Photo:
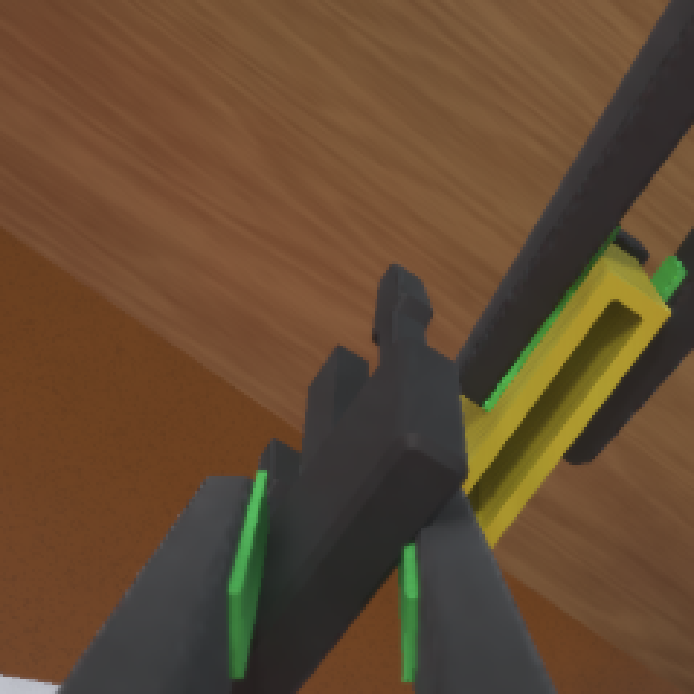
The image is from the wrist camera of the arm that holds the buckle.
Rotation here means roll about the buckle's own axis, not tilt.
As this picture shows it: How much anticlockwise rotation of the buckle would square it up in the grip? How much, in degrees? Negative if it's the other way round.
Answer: 31.5
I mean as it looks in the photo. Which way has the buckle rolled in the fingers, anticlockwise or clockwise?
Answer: clockwise
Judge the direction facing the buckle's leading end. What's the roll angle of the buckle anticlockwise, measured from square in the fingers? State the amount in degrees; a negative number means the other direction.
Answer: 31.5
